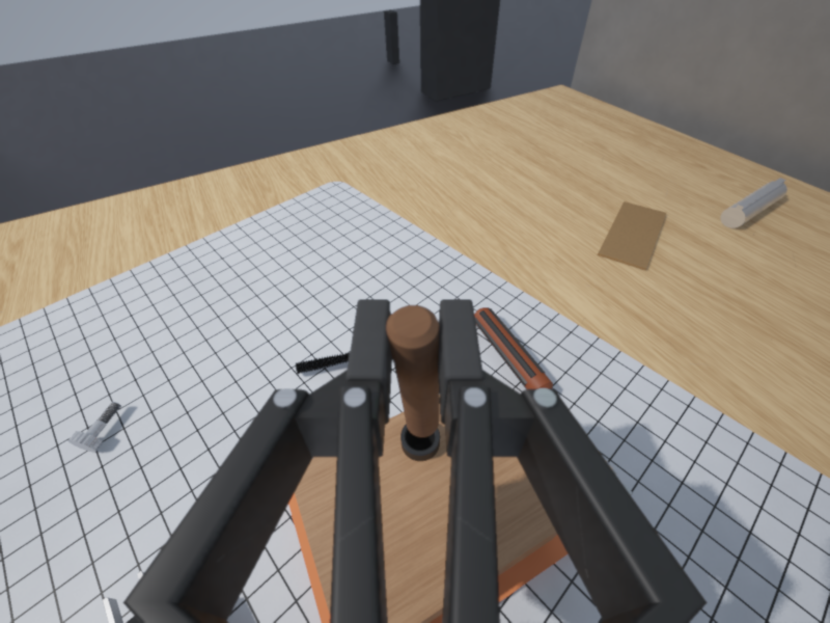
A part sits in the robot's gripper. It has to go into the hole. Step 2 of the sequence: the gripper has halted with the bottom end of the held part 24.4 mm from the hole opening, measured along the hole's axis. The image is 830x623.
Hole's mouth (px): (420, 435)
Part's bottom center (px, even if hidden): (422, 422)
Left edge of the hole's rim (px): (405, 435)
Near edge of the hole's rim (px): (420, 450)
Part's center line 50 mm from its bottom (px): (416, 364)
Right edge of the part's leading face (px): (434, 421)
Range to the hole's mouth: 18.8 cm
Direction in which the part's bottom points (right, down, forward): [0.05, 0.58, 0.81]
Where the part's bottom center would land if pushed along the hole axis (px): (423, 447)
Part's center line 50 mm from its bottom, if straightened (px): (421, 347)

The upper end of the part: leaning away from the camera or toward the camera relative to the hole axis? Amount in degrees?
Toward, 7 degrees

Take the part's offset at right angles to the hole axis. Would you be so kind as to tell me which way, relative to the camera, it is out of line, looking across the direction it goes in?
Toward the camera

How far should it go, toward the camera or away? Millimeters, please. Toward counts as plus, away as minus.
-5 mm

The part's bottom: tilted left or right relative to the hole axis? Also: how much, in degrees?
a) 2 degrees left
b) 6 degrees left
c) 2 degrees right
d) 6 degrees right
c

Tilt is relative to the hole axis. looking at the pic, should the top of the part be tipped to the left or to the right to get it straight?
right
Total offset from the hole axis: 6 mm
